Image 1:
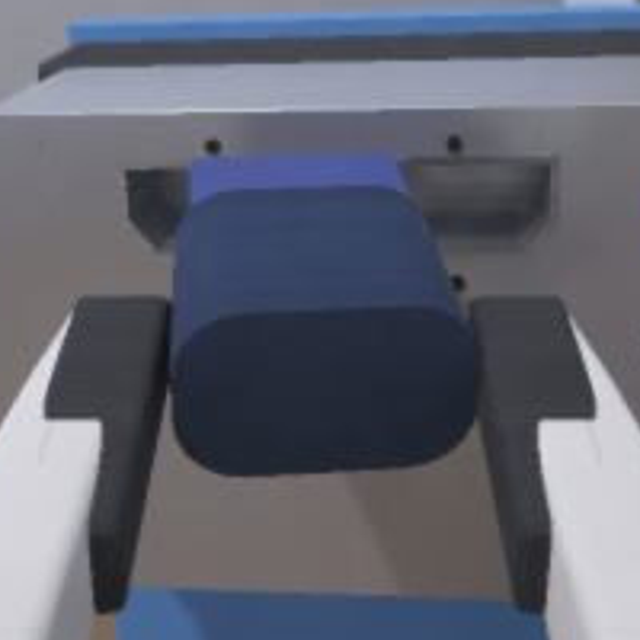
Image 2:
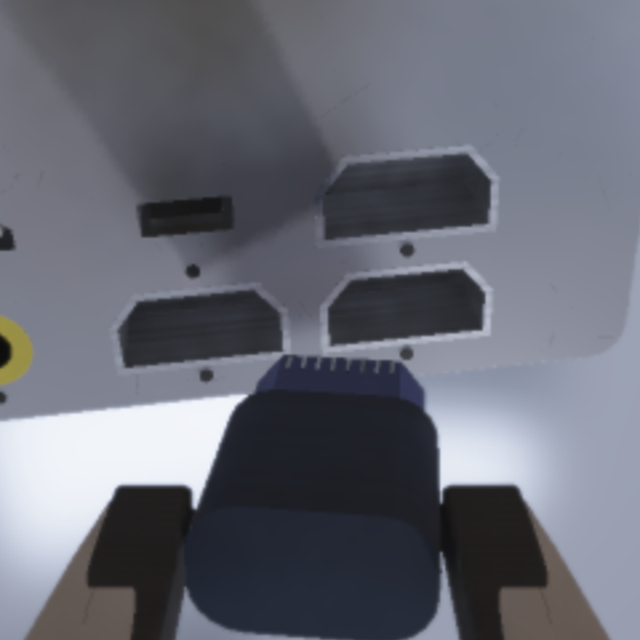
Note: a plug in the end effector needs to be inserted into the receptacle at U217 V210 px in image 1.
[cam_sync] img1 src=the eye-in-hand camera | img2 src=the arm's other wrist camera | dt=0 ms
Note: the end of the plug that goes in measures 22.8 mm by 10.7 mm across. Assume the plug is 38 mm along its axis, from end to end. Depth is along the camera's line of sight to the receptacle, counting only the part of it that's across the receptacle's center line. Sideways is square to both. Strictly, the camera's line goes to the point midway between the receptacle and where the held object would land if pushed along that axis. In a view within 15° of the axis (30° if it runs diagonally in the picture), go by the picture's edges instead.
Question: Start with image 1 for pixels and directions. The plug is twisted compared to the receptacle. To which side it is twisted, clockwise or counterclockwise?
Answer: Clockwise
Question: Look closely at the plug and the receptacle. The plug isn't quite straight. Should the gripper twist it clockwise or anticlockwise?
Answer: anticlockwise
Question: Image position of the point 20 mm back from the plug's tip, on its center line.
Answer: (307, 284)
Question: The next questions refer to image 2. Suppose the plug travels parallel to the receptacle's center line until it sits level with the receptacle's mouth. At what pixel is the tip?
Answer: (329, 343)
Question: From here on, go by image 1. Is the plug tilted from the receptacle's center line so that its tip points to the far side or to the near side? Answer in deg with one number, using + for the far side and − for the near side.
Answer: -1
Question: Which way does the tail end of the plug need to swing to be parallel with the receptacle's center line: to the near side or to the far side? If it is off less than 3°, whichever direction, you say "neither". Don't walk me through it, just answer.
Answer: neither
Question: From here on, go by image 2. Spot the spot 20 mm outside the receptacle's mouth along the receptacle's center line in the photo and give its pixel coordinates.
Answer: (438, 390)
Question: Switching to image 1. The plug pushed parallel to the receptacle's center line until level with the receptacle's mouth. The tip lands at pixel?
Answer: (305, 170)
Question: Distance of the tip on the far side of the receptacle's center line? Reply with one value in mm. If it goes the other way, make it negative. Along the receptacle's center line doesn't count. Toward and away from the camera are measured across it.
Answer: -10.5
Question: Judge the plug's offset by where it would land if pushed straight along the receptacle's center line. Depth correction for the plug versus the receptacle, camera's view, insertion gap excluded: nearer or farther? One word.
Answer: farther
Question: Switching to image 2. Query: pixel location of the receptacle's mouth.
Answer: (406, 306)
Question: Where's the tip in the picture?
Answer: (341, 391)
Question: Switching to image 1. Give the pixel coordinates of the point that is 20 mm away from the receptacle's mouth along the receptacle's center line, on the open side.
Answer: (179, 265)
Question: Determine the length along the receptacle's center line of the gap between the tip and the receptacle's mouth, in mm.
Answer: 11.6
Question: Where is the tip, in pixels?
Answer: (291, 197)
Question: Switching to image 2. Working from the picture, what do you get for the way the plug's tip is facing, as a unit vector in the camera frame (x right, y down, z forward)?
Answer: [0.10, -0.39, 0.91]
